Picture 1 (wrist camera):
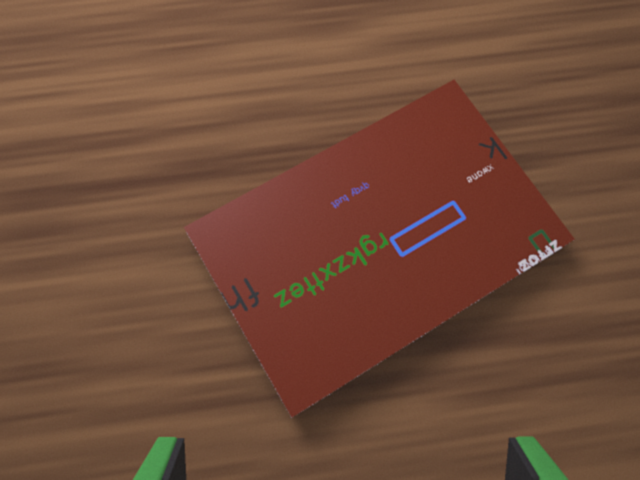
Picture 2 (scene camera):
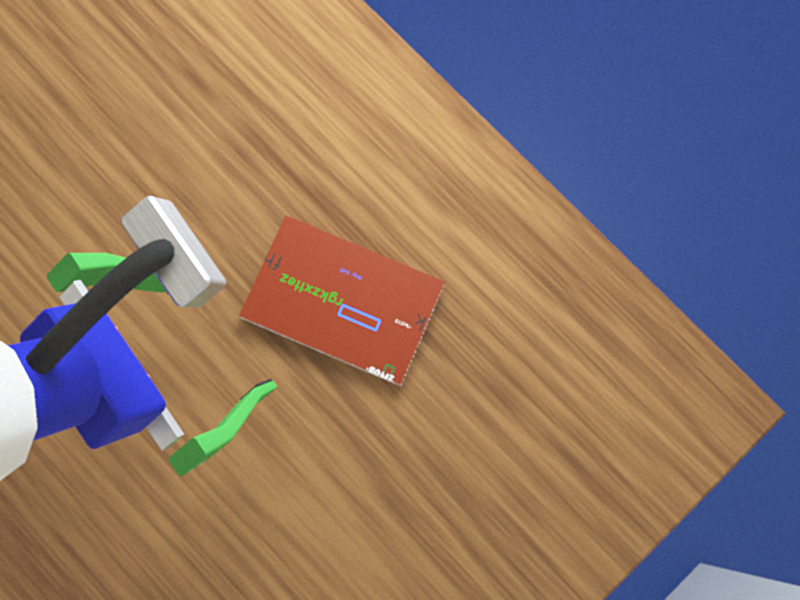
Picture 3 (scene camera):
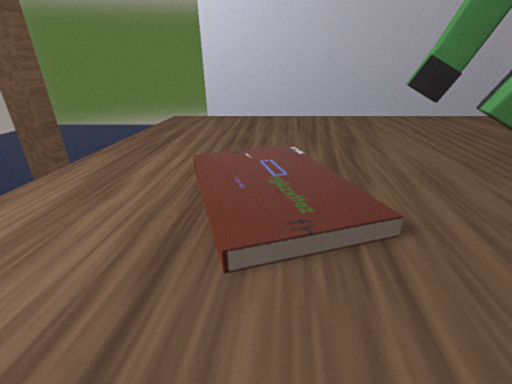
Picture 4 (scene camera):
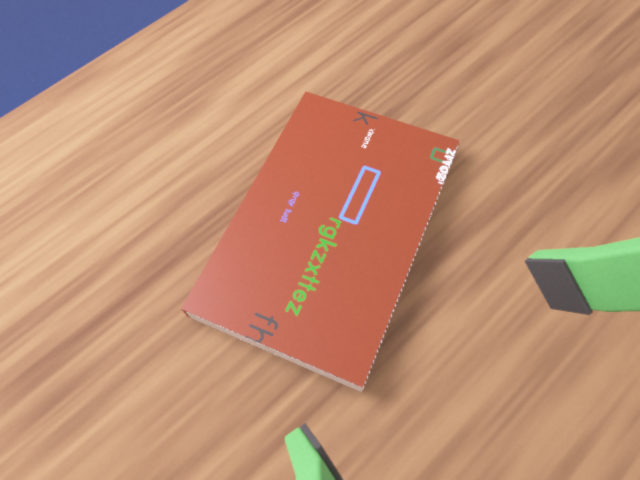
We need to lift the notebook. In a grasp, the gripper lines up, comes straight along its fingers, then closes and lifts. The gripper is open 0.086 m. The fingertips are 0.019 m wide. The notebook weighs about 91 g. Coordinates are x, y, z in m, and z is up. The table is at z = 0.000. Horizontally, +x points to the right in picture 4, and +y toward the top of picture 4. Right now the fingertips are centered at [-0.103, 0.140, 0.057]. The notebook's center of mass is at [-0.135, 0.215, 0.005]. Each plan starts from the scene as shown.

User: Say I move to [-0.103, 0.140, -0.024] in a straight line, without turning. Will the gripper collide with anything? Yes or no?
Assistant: Yes

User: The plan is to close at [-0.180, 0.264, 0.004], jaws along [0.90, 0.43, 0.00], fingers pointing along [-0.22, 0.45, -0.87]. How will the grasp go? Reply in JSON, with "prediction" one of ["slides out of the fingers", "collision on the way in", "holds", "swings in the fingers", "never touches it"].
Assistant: {"prediction": "collision on the way in"}

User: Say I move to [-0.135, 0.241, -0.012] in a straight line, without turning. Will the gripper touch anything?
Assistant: Yes

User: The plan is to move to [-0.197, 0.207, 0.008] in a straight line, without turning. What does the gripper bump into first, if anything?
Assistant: The notebook
